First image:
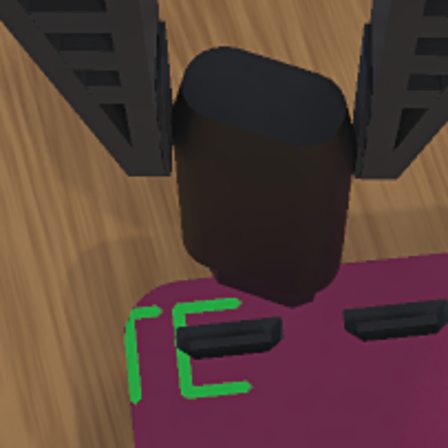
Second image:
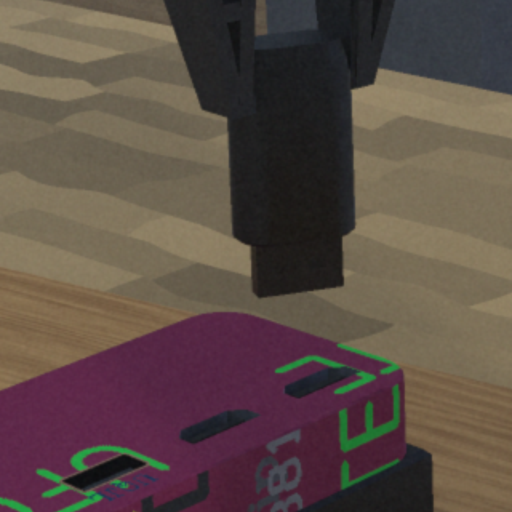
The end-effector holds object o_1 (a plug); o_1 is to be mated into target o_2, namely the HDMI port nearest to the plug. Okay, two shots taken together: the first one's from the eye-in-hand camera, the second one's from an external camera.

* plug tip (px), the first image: [261, 281]
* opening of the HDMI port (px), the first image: [230, 338]
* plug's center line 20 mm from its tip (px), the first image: [262, 199]
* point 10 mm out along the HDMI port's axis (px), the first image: [229, 306]
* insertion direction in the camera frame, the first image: [0.00, 0.37, 0.93]
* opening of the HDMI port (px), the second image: [318, 380]
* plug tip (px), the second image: [296, 288]
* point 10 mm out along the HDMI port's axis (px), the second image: [316, 321]
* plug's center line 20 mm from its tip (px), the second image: [291, 165]
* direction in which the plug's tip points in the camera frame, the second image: [0.07, 0.97, 0.22]
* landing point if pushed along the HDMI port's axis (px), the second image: [299, 387]
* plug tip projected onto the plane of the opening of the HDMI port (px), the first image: [260, 337]
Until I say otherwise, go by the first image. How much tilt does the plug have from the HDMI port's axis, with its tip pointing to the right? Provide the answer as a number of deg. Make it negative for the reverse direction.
0
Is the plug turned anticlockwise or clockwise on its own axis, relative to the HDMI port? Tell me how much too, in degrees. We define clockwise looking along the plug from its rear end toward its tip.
27° clockwise
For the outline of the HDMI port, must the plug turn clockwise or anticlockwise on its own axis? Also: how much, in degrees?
27° anticlockwise
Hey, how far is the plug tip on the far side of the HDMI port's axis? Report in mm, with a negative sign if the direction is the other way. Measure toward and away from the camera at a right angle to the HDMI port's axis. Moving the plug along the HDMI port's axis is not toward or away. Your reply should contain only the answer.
0.2
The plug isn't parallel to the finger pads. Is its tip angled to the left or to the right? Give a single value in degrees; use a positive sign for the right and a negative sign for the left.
0
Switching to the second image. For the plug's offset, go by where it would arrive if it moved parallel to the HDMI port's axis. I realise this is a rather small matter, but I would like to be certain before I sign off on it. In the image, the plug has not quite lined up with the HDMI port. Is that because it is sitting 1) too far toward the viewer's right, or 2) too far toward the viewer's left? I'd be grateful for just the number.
2
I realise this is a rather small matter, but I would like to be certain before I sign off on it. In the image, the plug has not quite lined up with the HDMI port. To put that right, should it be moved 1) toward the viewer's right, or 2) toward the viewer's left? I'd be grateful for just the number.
1
